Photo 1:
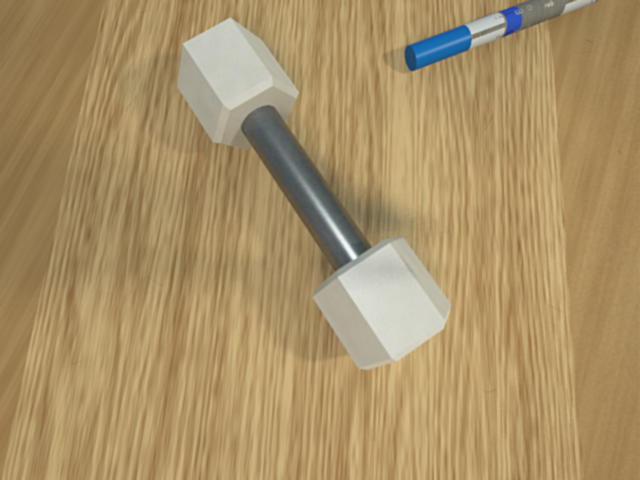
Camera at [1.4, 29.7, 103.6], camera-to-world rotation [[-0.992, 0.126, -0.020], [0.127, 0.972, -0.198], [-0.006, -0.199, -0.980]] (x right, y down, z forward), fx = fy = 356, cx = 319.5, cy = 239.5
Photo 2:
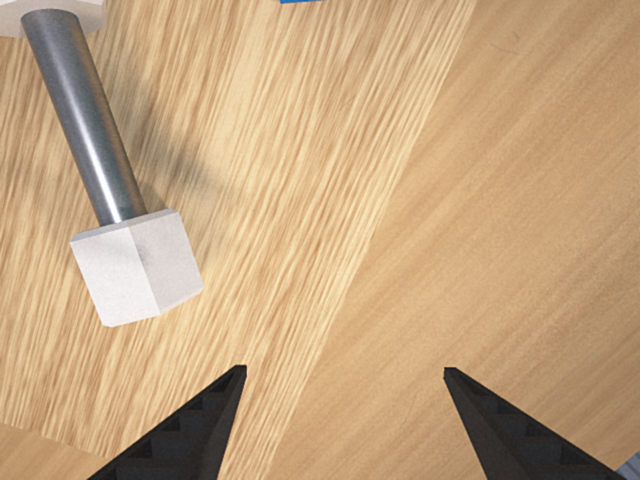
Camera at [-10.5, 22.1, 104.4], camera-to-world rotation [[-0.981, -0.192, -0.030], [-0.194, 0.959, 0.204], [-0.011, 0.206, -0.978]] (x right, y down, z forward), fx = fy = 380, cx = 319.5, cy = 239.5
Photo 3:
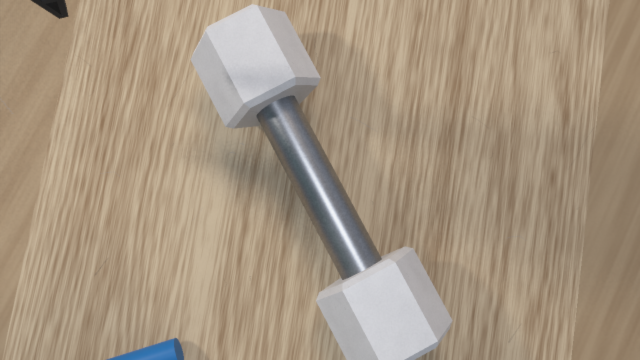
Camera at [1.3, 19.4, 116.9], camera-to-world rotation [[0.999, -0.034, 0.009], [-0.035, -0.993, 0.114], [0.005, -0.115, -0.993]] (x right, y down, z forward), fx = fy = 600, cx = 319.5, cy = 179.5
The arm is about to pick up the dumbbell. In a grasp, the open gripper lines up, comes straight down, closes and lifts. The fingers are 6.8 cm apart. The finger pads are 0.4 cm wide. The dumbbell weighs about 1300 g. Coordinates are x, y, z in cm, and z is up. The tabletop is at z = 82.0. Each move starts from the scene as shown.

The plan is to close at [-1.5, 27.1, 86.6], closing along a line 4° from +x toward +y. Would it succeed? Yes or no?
No

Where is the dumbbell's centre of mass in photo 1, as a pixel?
[305, 188]

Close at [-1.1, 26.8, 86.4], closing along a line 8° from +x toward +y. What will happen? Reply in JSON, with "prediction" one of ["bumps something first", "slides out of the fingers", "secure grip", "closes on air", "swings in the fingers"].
{"prediction": "slides out of the fingers"}
